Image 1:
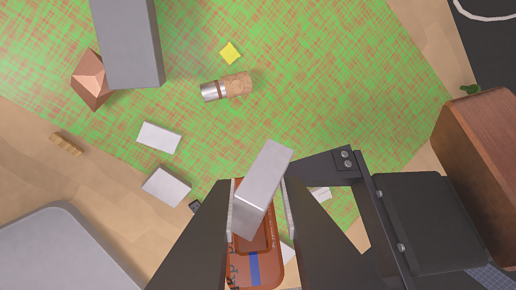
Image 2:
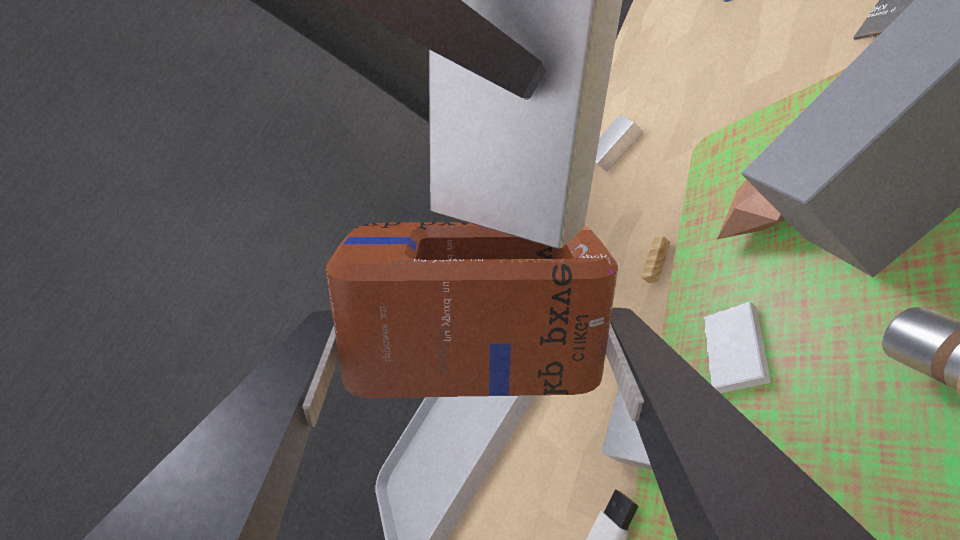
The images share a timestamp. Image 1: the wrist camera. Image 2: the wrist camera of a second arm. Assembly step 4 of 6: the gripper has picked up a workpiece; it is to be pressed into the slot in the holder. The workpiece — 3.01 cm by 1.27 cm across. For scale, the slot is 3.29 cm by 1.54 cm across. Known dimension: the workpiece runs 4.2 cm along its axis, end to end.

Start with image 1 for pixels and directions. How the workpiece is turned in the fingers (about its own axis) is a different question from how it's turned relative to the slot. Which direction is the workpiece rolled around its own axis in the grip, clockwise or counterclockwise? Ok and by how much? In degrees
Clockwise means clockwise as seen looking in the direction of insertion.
29 deg clockwise
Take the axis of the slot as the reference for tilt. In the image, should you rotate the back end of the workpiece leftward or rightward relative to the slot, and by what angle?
Leftward, 4°
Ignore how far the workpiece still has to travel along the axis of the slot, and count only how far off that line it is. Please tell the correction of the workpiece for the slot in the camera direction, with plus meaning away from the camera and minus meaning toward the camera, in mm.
-3 mm
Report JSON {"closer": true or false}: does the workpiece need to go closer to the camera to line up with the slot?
{"closer": true}
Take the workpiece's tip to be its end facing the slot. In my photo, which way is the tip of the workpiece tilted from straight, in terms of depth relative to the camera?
Toward the camera
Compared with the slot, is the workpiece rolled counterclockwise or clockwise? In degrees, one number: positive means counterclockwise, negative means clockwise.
-34
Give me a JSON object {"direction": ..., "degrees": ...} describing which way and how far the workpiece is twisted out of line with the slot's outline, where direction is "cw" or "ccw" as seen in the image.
{"direction": "cw", "degrees": 34}
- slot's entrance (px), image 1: (250, 217)
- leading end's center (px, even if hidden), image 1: (253, 209)
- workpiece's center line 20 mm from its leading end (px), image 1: (258, 194)
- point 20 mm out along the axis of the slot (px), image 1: (252, 204)
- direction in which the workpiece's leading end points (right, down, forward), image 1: [-0.14, 0.57, 0.81]
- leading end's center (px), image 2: (505, 219)
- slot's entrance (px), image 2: (493, 241)
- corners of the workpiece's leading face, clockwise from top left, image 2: (431, 211), (462, 196), (582, 228), (559, 249)
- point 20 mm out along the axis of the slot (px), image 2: (495, 146)
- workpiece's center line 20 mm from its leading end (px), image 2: (513, 120)
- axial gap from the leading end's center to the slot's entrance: 5 mm
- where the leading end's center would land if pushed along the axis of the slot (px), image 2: (504, 243)
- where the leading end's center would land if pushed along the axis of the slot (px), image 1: (252, 213)
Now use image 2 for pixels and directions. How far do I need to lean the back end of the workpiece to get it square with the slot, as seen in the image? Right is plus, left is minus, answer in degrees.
-2°
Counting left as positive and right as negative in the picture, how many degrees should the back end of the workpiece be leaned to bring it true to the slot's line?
2°
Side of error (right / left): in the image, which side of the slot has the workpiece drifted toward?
Right
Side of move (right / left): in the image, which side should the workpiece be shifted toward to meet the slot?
Left
